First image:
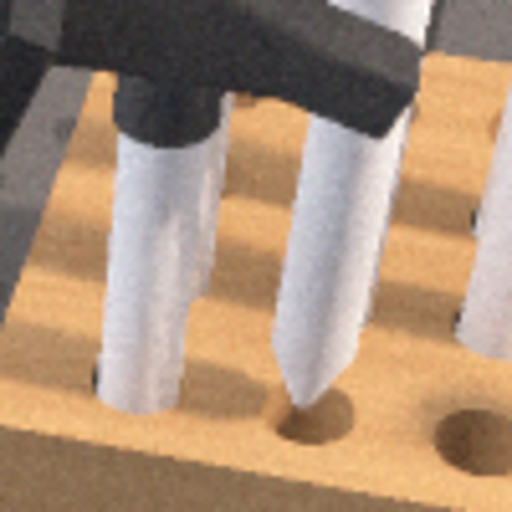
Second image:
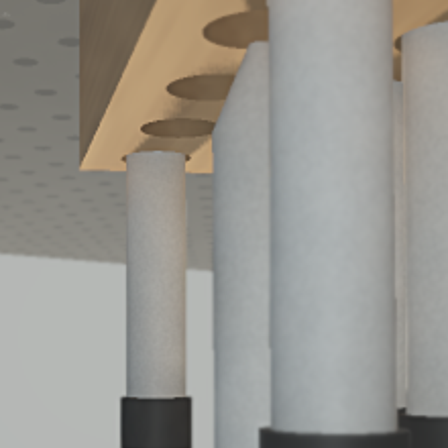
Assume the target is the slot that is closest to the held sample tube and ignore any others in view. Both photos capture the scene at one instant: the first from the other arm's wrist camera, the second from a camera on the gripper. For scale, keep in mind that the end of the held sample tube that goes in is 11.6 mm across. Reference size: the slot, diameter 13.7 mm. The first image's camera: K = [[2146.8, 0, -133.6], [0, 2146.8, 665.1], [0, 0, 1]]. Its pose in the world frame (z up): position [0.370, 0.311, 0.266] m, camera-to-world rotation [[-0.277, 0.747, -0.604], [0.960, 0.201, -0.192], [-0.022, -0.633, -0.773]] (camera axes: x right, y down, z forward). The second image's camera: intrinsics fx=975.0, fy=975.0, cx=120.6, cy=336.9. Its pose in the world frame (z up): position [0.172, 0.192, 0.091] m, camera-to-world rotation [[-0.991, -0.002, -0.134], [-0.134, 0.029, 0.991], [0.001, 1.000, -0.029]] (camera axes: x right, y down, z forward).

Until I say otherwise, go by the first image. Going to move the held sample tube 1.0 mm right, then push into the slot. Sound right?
Yes. It's already straight, so go ahead.
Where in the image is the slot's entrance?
(308, 411)
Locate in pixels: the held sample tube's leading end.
(302, 399)
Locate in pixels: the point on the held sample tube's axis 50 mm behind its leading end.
(360, 105)
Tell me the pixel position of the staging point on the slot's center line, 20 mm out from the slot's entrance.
(328, 304)
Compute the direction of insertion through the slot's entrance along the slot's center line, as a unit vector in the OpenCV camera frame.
[0.02, 0.63, 0.77]
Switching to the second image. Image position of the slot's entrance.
(259, 30)
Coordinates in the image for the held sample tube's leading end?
(260, 45)
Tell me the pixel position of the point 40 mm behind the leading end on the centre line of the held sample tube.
(262, 380)
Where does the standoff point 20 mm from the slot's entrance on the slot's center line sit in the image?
(259, 195)
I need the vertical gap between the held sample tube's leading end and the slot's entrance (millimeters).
2.1 mm
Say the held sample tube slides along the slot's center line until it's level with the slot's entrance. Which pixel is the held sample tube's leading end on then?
(260, 27)
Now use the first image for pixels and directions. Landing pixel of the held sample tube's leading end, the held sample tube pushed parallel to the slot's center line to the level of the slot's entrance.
(300, 410)
